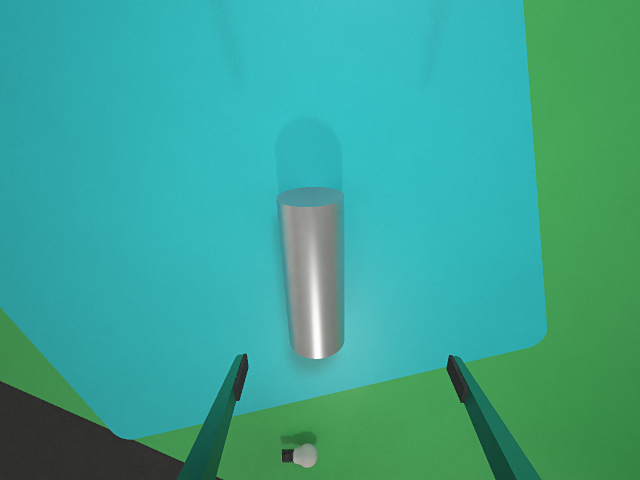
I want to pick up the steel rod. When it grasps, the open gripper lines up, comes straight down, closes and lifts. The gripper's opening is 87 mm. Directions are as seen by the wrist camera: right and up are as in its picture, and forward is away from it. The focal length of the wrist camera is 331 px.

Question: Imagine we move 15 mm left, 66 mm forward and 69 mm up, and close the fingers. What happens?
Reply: It swings in the fingers, since they grip too far from its center of mass.

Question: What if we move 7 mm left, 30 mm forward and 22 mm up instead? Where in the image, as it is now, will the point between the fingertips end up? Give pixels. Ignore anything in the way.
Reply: [329, 298]

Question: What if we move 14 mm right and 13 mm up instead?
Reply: [378, 330]

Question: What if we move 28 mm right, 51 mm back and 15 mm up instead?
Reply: [462, 373]

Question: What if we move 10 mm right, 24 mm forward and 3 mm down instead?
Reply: [363, 348]
